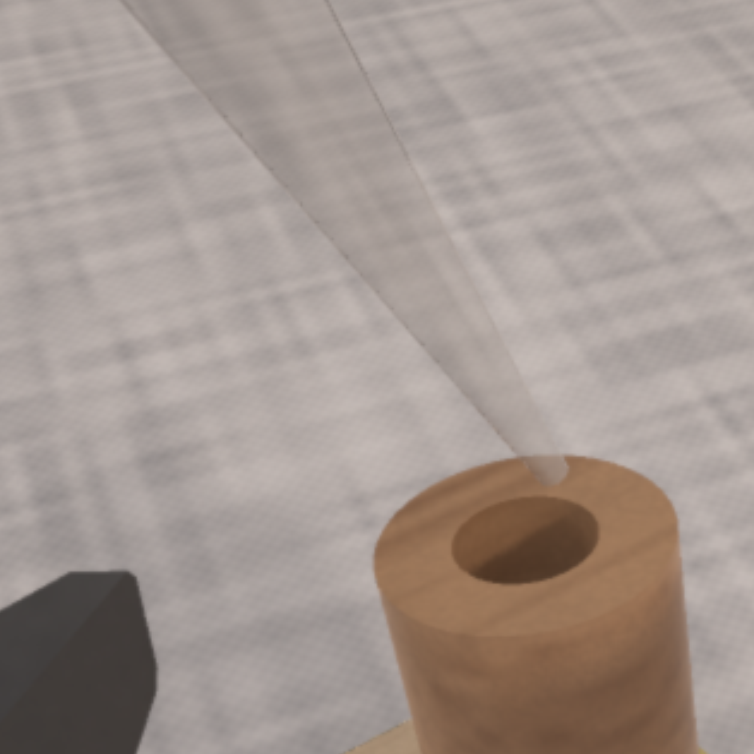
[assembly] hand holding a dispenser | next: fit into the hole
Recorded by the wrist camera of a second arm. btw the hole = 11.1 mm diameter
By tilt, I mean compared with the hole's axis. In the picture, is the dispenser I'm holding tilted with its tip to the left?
No
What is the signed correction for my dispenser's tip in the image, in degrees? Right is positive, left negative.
-20°
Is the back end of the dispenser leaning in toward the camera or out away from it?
toward
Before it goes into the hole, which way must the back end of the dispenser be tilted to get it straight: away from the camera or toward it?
The back end must be tilted 7° away from the camera.
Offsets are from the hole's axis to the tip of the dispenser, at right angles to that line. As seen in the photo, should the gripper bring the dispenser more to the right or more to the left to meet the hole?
It should bring it more to the left.
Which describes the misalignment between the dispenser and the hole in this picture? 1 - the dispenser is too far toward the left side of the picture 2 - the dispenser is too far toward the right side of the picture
2
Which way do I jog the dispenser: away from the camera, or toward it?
away
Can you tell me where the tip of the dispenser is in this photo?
(554, 474)
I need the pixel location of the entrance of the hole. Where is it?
(525, 538)
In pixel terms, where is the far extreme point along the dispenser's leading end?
(551, 464)
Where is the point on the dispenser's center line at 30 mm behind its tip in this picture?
(298, 97)
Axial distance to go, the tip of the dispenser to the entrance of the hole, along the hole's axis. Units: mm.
8.6 mm
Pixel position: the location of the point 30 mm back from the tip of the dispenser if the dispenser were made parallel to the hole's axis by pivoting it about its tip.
(482, 8)
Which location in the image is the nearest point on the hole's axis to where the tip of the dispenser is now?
(508, 439)
